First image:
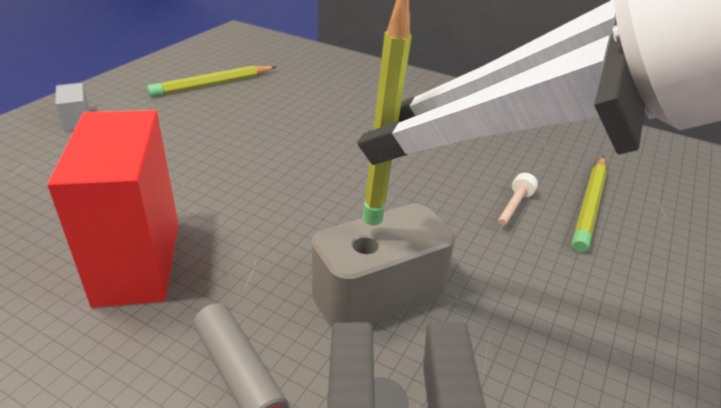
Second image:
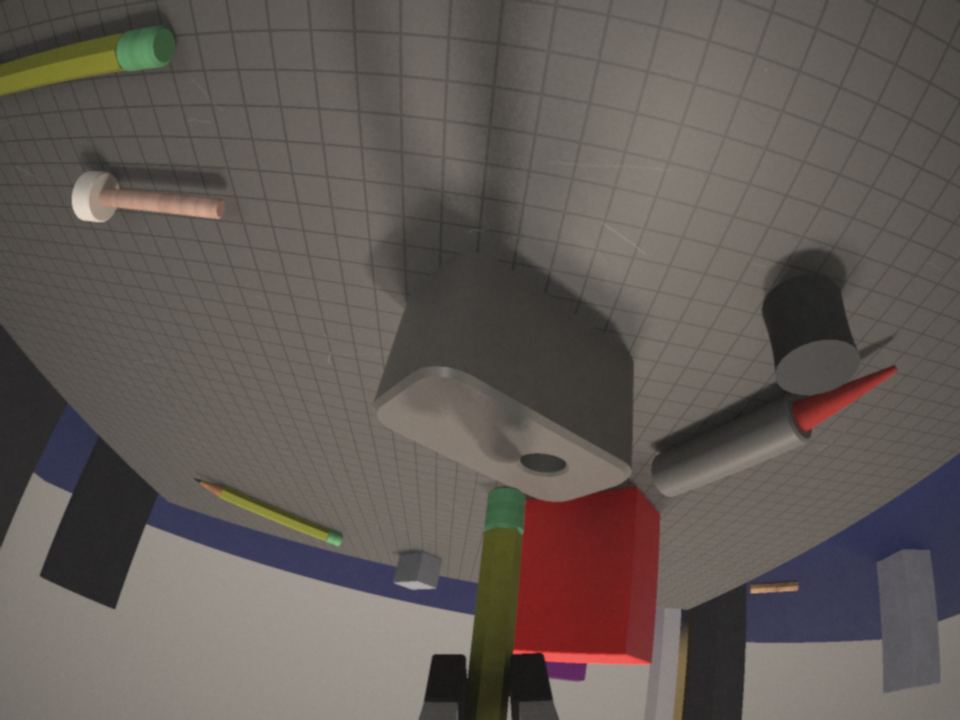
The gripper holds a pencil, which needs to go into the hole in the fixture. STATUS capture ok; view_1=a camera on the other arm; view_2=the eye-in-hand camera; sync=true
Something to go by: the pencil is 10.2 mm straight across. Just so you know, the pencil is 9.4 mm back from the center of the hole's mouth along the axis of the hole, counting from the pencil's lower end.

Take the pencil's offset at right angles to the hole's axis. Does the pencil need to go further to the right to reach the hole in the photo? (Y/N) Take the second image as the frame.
Y

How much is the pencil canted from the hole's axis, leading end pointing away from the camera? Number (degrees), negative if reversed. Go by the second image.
4

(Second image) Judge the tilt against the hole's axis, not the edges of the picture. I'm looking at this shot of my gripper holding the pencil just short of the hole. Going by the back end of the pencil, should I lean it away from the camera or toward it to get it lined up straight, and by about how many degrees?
Away from the camera, 4°
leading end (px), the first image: [372, 219]
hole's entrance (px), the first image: [365, 244]
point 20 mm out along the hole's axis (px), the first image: [368, 212]
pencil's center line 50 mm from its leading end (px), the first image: [384, 137]
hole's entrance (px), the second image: [542, 465]
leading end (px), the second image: [507, 493]
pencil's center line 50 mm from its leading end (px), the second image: [489, 679]
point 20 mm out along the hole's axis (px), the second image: [533, 533]
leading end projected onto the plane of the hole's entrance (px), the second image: [511, 462]
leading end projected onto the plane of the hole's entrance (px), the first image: [371, 234]
